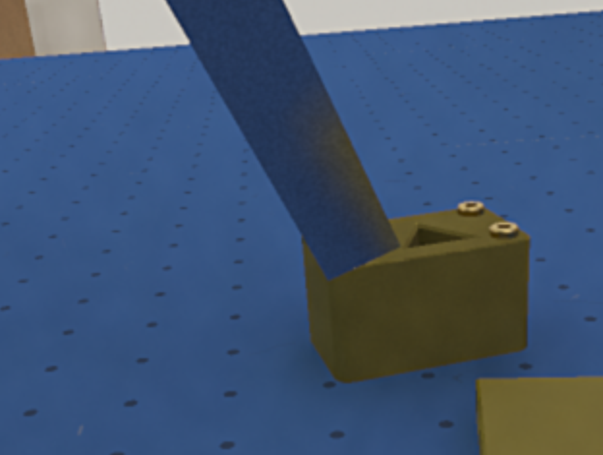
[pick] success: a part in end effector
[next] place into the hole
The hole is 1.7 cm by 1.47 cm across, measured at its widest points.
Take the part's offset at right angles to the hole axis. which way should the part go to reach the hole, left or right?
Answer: right
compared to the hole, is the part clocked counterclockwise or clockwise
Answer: clockwise
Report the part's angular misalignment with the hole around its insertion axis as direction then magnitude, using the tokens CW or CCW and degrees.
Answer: CW 8
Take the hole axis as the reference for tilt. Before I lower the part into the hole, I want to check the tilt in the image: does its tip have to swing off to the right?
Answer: No
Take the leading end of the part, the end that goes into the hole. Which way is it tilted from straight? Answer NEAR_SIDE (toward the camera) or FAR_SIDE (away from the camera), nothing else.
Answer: FAR_SIDE
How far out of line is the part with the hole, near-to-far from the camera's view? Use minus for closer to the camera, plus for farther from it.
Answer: -39 mm
